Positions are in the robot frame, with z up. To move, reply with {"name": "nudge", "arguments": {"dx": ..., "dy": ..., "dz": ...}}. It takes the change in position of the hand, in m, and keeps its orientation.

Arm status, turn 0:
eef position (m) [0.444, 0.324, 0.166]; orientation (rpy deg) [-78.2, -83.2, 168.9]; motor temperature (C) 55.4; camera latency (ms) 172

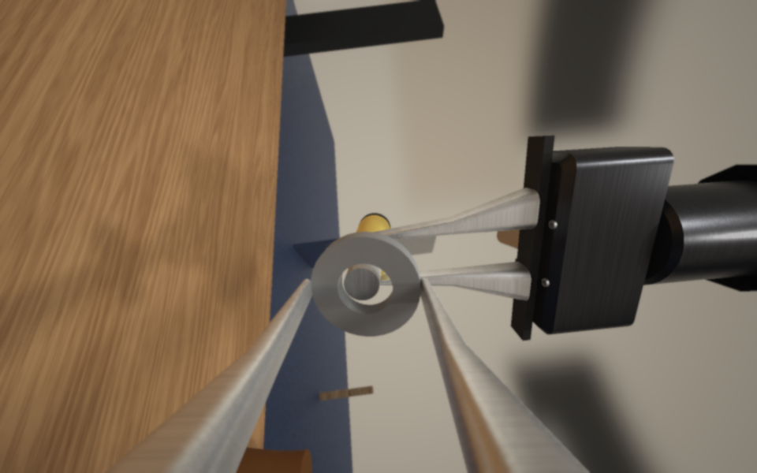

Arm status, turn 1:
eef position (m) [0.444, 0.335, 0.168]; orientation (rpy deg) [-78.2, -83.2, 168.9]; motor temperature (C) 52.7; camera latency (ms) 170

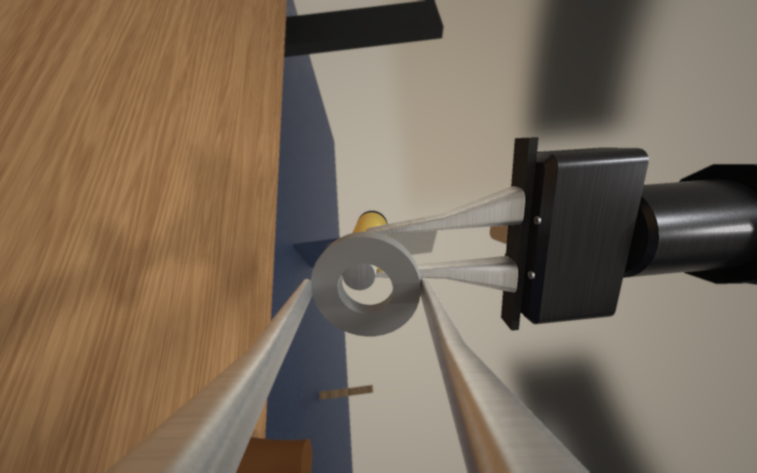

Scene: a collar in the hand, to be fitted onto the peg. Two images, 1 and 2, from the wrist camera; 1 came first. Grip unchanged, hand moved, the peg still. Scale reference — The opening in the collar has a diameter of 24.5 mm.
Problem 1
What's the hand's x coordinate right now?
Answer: 0.444
